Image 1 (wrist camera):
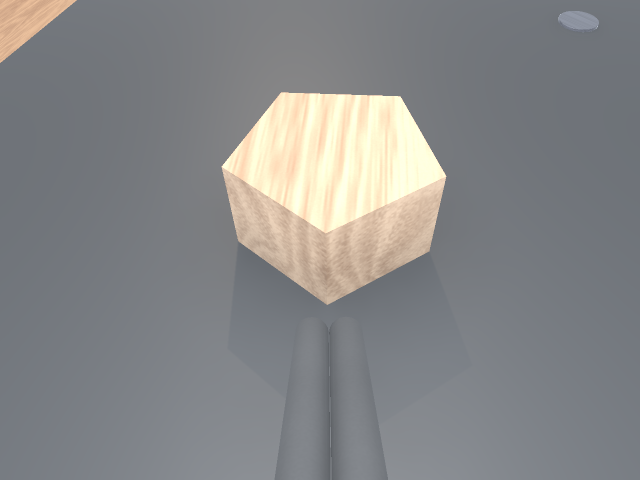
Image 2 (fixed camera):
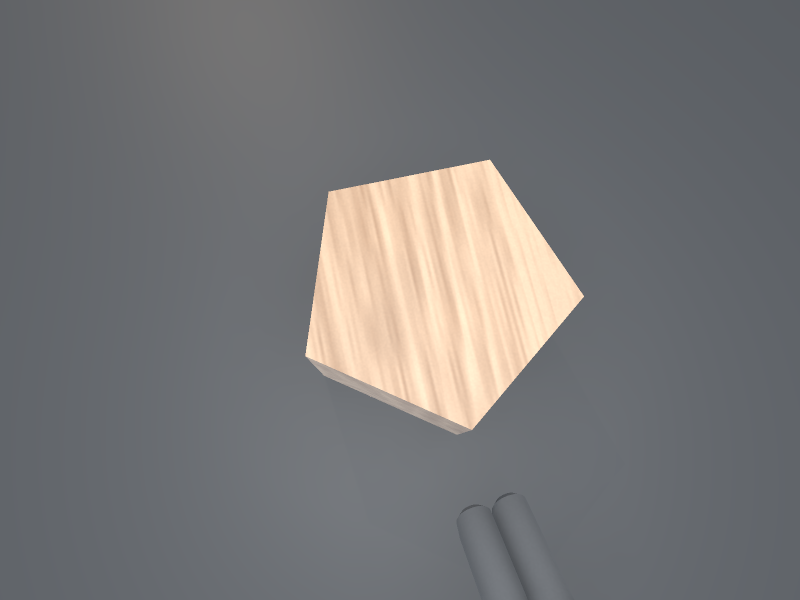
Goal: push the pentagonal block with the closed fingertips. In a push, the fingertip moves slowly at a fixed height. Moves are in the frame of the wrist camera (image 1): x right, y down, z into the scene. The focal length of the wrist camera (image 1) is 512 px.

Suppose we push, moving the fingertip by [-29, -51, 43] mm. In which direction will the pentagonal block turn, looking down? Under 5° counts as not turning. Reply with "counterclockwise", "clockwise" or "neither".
clockwise
